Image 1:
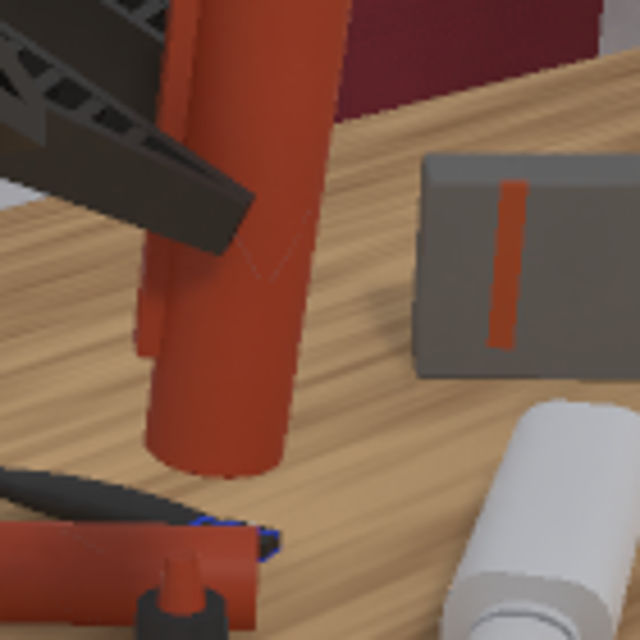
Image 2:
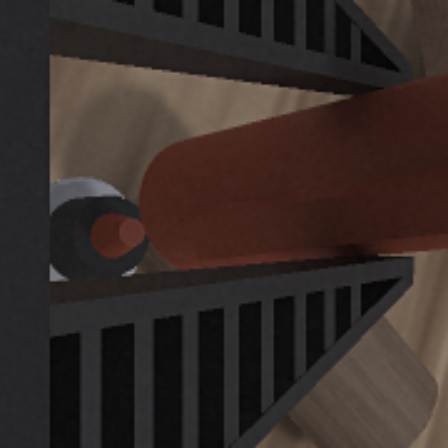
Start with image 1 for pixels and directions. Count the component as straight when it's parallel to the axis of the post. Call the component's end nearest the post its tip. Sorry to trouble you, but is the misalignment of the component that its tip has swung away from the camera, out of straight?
Yes

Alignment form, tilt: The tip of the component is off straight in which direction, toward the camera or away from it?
The tip is off straight by 2° away from the camera.

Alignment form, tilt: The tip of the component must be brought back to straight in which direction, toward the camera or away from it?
The tip must be brought back 2° toward the camera.

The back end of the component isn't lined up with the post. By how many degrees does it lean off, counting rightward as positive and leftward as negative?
+6°

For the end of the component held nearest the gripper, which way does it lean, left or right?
right

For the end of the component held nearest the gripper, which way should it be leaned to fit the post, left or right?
left

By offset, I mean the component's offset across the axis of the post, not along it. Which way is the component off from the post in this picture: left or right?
right

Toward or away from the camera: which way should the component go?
Toward the camera

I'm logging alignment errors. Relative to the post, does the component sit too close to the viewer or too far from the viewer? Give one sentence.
It sits too far from the viewer.
